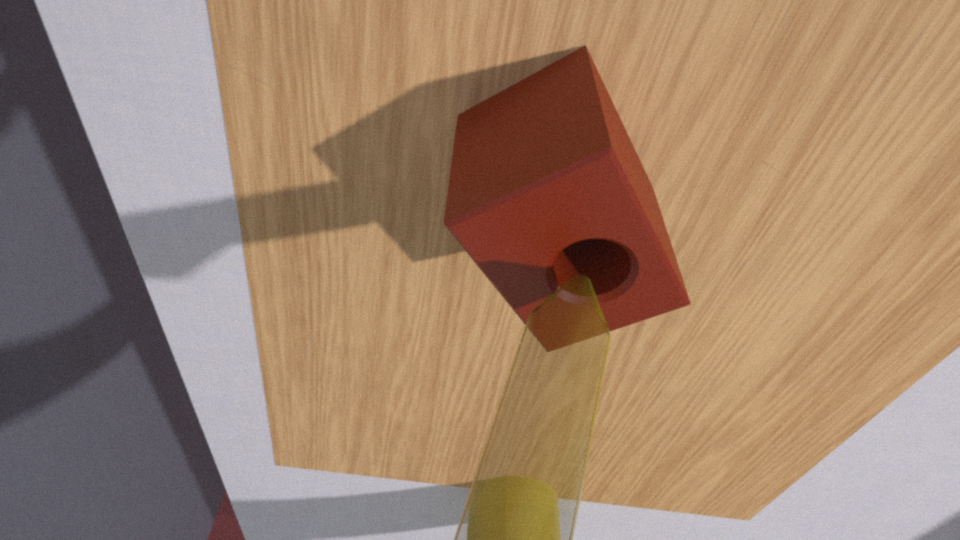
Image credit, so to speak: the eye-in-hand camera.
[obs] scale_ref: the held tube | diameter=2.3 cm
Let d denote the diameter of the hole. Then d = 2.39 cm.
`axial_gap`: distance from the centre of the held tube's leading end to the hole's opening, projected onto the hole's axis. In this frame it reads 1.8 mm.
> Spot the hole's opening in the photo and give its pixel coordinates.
(591, 273)
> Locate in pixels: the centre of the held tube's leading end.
(580, 281)
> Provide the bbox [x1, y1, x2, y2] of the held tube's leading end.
[571, 274, 590, 288]
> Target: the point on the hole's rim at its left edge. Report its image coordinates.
(552, 278)
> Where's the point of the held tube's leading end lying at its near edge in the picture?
(580, 274)
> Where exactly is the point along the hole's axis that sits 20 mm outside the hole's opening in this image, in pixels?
(599, 323)
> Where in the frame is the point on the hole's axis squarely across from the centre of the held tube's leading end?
(592, 277)
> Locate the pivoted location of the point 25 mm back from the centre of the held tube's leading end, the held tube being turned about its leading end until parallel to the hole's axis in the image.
(589, 346)
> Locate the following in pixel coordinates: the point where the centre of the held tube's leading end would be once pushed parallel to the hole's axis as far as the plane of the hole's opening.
(580, 277)
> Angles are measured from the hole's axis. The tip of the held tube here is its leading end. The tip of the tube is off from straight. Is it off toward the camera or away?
away
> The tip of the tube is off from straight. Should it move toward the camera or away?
toward
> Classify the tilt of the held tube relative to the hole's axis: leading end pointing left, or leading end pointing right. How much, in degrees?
15° right
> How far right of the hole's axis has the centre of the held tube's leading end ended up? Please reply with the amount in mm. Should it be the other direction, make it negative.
-3.5
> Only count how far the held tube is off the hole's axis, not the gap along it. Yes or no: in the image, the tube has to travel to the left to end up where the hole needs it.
No
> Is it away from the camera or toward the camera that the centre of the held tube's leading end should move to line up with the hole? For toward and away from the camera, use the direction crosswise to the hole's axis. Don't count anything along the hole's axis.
Toward
